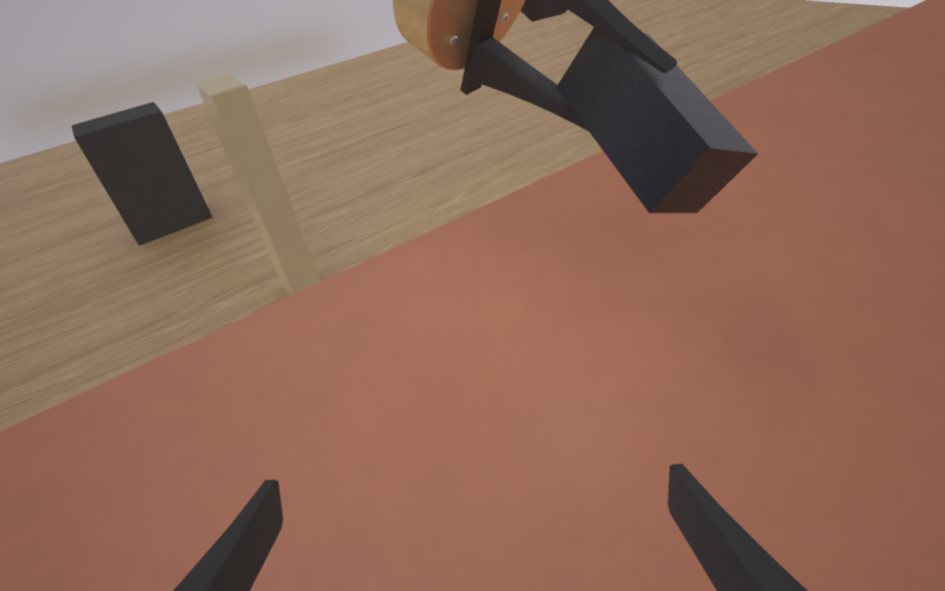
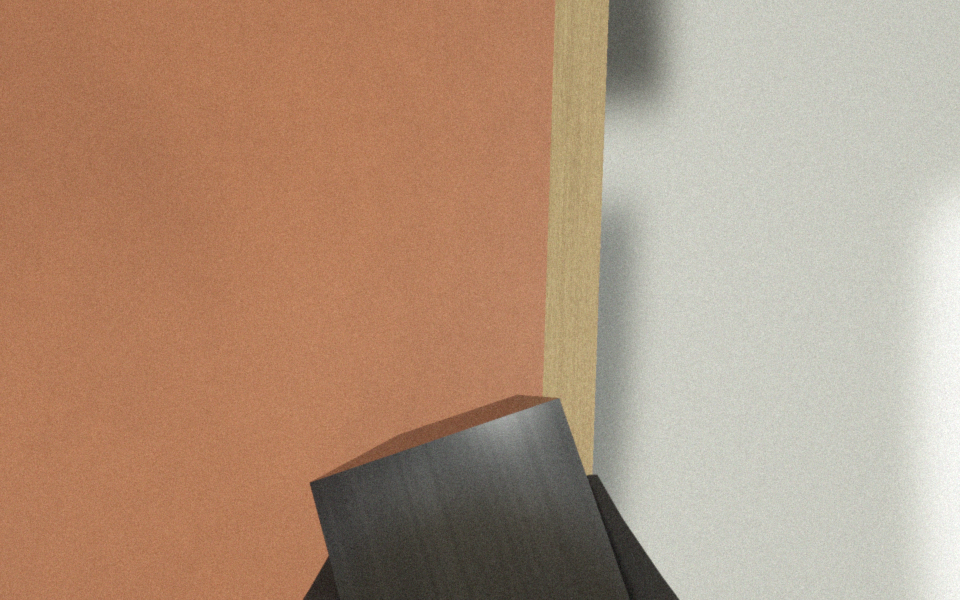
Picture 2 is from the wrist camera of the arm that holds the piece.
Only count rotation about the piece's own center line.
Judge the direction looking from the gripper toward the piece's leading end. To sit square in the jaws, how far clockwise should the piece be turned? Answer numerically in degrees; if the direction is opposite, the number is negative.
16.1

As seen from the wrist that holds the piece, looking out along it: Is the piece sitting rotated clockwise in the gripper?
No

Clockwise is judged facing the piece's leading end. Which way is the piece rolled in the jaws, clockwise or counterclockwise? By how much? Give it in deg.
Clockwise, 16.1°
